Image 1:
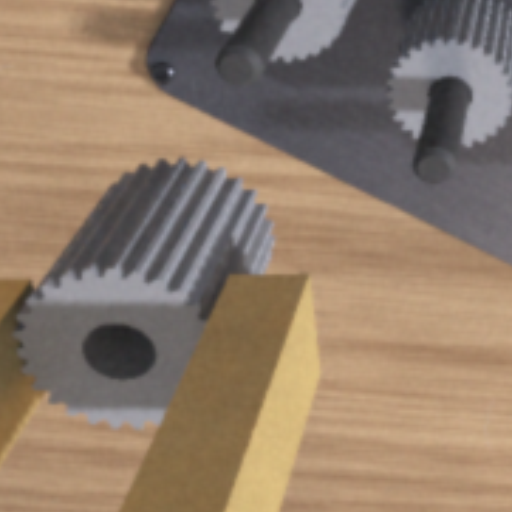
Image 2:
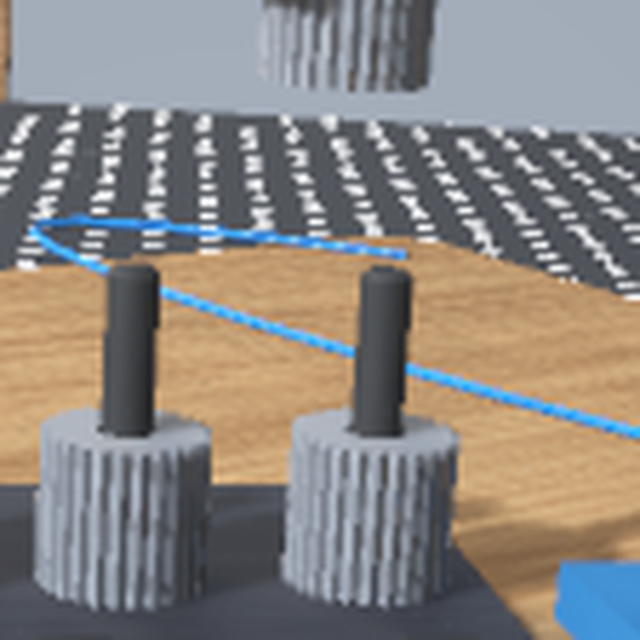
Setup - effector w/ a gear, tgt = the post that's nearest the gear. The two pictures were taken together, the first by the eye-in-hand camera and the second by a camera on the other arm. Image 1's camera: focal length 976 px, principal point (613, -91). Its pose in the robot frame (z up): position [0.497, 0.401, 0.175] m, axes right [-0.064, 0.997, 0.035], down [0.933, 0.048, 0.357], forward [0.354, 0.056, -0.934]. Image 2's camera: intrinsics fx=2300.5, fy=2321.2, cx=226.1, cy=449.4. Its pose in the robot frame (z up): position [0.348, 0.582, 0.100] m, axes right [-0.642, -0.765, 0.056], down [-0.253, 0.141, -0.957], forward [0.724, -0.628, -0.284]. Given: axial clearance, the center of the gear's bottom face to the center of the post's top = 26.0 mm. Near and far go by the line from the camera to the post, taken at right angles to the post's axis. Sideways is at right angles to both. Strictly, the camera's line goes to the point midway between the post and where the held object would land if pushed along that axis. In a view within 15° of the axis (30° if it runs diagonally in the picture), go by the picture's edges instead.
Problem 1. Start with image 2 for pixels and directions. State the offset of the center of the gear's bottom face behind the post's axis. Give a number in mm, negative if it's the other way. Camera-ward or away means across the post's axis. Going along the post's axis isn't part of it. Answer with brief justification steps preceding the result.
Image 2: leading end at (343, 78), post at (388, 269)
Image 1: leading end at (187, 231), post at (236, 68)
Let g be the gap along the axis, d the offset away from image 2's camera, and s the offset to the right in image 2
s ≈ -8.5 mm
In image 2 it looks 27.1 mm out along the axis: 0.98 g + 0.2 d = 27.1
In image 1 it looks 23.1 mm out along the axis: 0.57 g + 0.8 d - 0.18 s = 23.1
Solving: g = 25.9 mm, d = 8.5 mm
=> 8.5

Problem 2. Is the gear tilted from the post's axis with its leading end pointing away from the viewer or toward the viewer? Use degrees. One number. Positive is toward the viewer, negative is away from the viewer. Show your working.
If it were straight, the gear would be seen about 83° from end-on
It's seen about 81° from end-on
Its back end leans 83 - 81 = 2° toward the viewer, so its leading end points away from the viewer
=> -2
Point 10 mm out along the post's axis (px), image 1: (215, 101)
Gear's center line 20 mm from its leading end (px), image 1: (129, 333)
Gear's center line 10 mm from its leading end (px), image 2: (349, 9)
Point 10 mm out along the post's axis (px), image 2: (393, 201)
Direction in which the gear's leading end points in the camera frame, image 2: [-0.06, 0.95, 0.31]
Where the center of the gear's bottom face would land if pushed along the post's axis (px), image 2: (331, 254)
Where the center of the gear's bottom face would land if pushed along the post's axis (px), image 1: (243, 129)
